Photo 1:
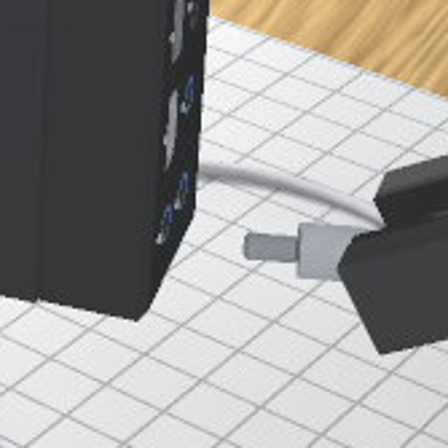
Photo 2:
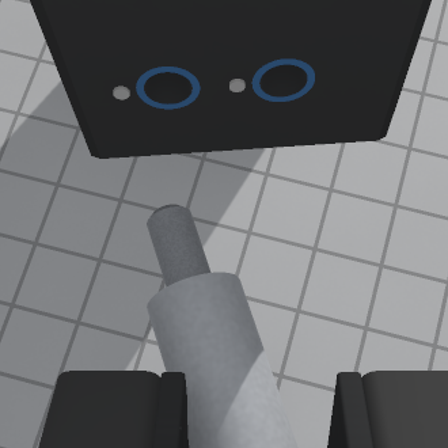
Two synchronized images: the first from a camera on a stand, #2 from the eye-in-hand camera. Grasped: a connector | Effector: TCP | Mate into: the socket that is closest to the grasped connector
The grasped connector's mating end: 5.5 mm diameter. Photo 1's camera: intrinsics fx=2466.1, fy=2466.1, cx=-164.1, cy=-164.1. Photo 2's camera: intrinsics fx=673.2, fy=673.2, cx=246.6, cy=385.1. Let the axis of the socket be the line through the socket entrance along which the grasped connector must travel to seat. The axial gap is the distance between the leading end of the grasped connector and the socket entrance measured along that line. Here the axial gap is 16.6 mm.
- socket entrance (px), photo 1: [165, 224]
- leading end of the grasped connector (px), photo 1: [243, 245]
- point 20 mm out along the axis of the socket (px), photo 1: [261, 243]
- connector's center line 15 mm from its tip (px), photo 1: [318, 251]
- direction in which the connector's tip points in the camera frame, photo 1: [-0.99, -0.06, 0.11]
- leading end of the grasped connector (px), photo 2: [167, 213]
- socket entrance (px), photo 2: [168, 88]
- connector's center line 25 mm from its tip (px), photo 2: [230, 408]
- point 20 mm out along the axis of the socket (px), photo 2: [176, 236]
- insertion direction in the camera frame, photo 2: [-0.07, -0.97, 0.24]
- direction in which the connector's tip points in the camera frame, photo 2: [-0.31, -0.93, 0.22]
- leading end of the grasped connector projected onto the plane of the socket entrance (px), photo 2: [160, 92]
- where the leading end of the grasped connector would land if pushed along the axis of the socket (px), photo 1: [164, 229]

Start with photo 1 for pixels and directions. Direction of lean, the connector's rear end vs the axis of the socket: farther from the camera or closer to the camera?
farther

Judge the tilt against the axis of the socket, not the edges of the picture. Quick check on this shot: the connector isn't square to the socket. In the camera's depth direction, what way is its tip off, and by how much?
Toward the camera, 12°

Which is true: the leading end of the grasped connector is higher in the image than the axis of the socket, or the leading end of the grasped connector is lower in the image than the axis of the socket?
lower

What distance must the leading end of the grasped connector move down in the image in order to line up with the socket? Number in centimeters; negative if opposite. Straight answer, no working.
-0.11

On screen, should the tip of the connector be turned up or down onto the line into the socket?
up

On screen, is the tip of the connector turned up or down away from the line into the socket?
down

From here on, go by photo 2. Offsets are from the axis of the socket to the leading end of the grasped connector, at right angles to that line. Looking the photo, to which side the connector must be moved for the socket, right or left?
Right

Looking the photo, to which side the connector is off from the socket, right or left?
Left

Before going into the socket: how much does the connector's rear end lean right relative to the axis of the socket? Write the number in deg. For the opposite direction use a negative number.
14

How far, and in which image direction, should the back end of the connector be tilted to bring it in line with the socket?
14° to the left
